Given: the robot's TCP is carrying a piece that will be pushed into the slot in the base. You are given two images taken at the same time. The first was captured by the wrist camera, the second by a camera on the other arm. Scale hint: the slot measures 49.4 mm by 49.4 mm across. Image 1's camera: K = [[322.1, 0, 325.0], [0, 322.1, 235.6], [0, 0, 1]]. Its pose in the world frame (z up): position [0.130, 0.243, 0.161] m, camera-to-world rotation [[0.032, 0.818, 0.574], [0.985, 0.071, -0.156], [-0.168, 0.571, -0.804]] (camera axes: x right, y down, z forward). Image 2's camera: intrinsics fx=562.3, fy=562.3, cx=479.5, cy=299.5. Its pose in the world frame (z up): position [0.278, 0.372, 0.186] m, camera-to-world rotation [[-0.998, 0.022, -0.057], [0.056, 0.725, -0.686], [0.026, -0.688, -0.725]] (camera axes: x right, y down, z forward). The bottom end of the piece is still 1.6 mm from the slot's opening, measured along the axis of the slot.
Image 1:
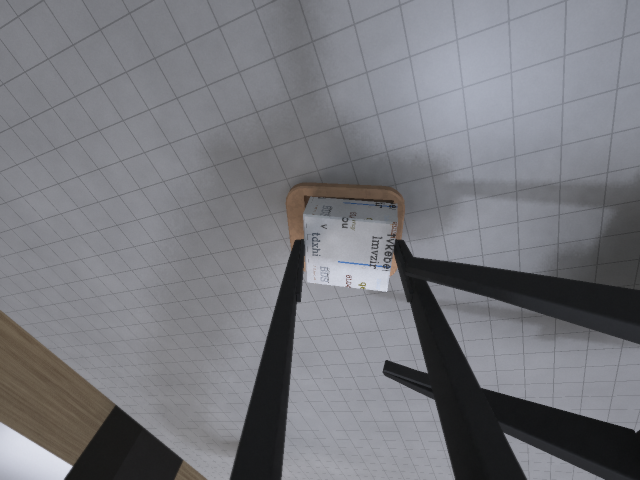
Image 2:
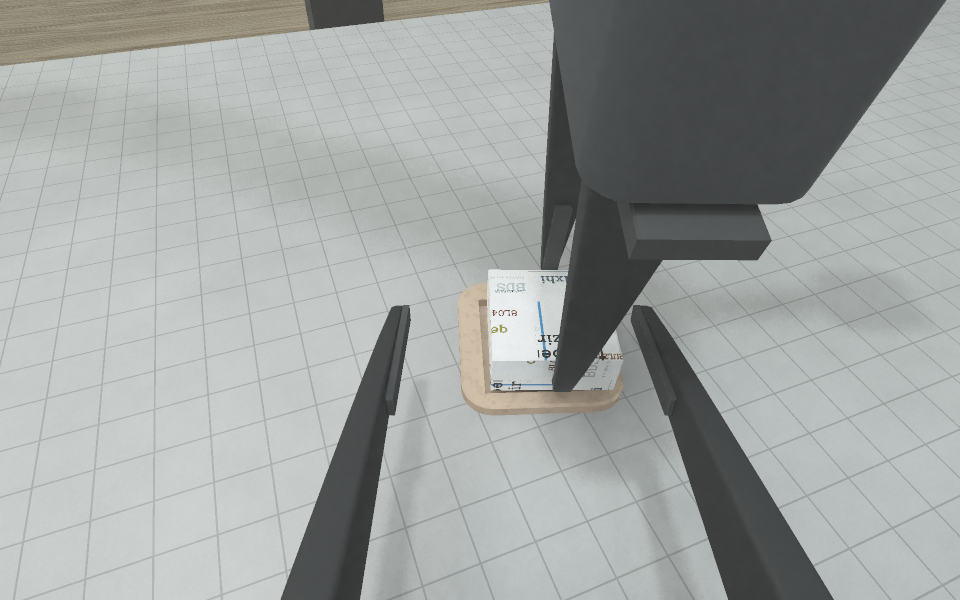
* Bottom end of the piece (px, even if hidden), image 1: (351, 234)
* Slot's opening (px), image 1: (347, 234)
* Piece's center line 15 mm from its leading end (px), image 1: (348, 250)
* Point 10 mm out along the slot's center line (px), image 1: (345, 245)
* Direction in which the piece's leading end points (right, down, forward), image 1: [0.17, -0.57, 0.80]
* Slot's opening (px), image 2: (540, 341)
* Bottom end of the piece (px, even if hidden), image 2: (545, 343)
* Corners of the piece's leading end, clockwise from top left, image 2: (488, 303), (591, 303), (610, 389), (492, 389)
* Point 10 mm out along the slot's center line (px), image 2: (543, 325)
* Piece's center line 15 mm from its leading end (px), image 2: (549, 319)
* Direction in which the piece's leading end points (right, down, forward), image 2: [-0.03, 0.69, 0.73]
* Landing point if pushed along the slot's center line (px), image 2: (545, 345)
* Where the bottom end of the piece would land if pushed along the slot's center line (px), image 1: (351, 233)
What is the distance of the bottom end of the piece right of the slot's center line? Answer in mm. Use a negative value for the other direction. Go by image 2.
2.0
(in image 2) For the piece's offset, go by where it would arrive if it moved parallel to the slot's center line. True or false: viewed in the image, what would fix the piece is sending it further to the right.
False
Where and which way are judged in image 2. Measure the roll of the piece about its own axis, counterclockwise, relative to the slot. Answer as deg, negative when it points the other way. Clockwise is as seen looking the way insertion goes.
-1.8
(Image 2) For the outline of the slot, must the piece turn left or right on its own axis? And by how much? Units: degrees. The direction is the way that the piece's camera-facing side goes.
1.8° right
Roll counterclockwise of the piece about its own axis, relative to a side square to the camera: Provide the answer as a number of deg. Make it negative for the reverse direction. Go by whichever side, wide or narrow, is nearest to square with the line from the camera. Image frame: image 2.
13.6
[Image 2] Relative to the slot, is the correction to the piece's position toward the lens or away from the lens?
Away from the lens
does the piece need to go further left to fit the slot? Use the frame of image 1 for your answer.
yes
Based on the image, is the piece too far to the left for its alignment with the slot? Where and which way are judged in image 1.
No
